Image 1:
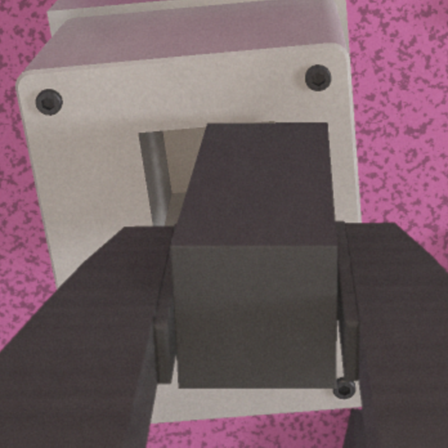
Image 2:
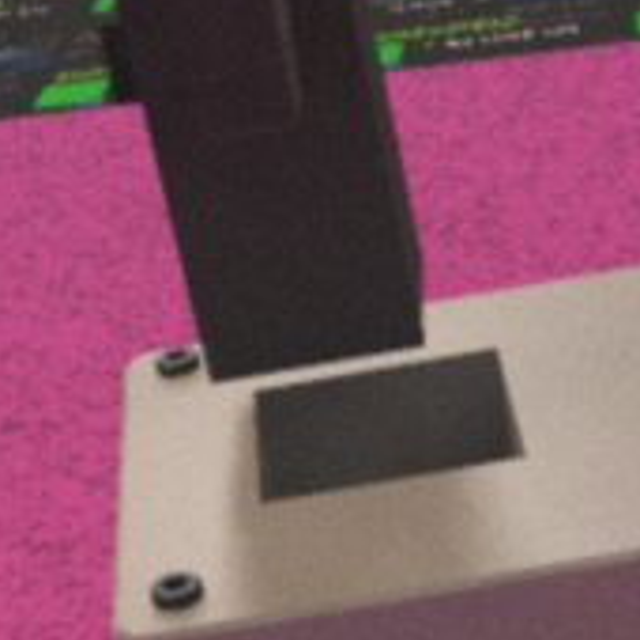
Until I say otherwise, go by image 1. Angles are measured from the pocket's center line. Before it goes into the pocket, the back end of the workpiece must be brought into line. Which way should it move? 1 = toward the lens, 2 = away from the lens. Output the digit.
2

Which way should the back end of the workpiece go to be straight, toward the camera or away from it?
Away from the camera, by 1.9°.

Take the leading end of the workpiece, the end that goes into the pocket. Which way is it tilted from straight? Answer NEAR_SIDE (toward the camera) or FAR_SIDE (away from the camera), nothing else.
FAR_SIDE

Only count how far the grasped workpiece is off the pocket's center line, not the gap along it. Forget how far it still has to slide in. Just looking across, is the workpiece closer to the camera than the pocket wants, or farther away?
closer

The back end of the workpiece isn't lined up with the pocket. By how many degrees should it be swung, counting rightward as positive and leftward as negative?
+1.7°

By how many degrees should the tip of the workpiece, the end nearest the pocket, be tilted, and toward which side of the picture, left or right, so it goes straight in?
1.7° to the left

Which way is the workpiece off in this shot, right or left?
It's off to the right.

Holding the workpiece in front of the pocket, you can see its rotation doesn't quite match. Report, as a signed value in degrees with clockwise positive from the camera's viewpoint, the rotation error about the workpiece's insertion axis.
+4.5 degrees
